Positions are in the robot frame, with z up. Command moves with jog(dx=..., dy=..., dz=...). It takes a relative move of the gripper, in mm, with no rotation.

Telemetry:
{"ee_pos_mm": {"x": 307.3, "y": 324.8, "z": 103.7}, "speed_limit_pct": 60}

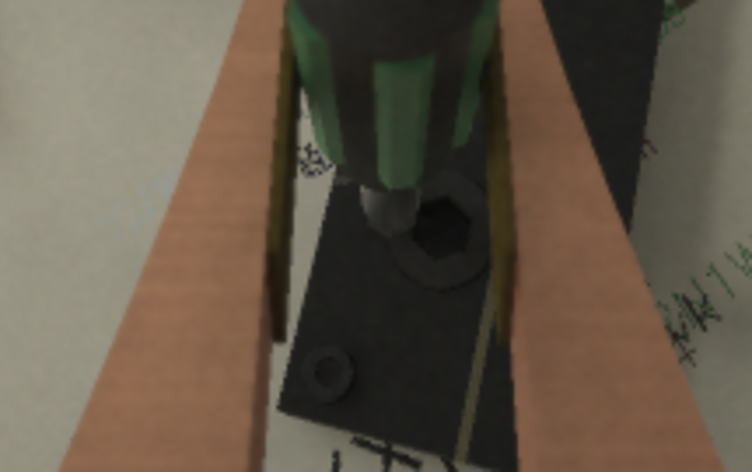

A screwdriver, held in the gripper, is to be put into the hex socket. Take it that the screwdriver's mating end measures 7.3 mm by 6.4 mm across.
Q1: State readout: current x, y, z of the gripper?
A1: {"x": 307.3, "y": 324.8, "z": 103.7}
